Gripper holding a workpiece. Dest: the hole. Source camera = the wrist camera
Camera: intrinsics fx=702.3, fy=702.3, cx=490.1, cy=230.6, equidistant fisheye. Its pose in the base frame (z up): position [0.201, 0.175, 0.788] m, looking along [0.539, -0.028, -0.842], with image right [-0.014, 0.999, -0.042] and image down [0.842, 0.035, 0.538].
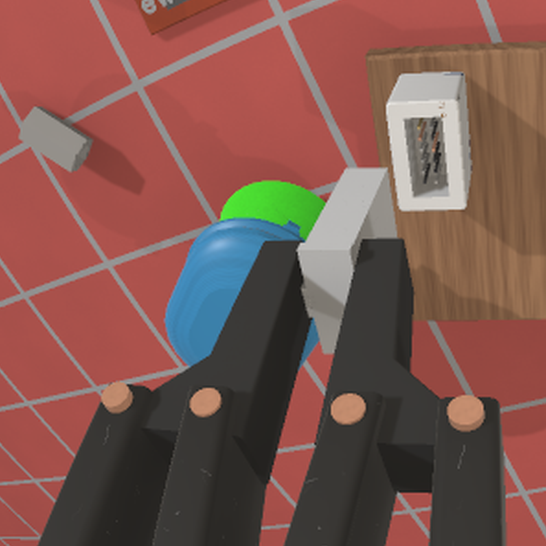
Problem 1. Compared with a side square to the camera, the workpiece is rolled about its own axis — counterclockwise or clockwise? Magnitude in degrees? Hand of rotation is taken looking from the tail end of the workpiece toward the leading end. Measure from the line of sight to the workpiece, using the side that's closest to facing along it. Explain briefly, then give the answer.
Across its leading end, its midline runs from (353, 213) to (394, 213)
Square to the camera, that would run from (354, 205) to (393, 221)
So it's rolled about 28° counterclockwise
Answer: 28 degrees counterclockwise
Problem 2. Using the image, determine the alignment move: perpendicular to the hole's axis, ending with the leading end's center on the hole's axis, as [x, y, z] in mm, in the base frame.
[4.1, 6.6, 0.0]
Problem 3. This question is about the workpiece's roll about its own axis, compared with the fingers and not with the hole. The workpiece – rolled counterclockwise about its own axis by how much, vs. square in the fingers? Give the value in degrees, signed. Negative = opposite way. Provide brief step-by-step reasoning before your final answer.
Across its leading end, its midline runs from (353, 213) to (394, 213)
Square in the fingers, that would run from (353, 213) to (394, 213)
So it's rolled about 0°
Answer: 0
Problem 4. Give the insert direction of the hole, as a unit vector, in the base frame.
[0.00, 0.00, -1.00]
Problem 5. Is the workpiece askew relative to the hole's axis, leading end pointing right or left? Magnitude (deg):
2 degrees right
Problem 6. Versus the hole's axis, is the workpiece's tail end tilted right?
no
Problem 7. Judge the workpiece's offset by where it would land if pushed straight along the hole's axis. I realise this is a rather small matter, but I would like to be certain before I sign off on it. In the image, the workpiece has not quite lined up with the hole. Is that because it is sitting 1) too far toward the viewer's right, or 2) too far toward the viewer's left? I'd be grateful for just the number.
2
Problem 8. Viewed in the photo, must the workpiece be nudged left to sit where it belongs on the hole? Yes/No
No
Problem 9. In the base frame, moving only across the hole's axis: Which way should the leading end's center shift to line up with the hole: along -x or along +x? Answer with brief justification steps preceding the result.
Move right ≈ 7.6 mm, along [0.31, 0.95, 0.00]
Move to the far side ≈ 1.9 mm, along [0.95, -0.31, 0.00]
x: 7.6 × 0.31 + 1.9 × 0.95 = 4.2 mm
Answer: +x
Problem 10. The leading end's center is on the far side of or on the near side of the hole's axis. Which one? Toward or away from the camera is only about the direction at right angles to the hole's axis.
near side
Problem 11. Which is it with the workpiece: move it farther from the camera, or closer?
Move it farther from the camera, 1.9 mm.
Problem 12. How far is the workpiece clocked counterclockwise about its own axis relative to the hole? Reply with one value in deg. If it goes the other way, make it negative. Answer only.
0
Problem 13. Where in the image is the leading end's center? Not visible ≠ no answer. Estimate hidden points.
(374, 213)
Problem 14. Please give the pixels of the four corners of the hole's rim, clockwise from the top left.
(403, 118), (442, 116), (449, 196), (413, 197)
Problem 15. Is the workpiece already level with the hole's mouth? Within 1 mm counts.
no
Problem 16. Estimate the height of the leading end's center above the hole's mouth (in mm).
33.2
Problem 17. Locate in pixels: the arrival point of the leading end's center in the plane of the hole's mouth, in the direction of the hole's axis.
(399, 142)
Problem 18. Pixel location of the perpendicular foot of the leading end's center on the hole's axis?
(407, 232)
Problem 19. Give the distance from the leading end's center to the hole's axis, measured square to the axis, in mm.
7.8
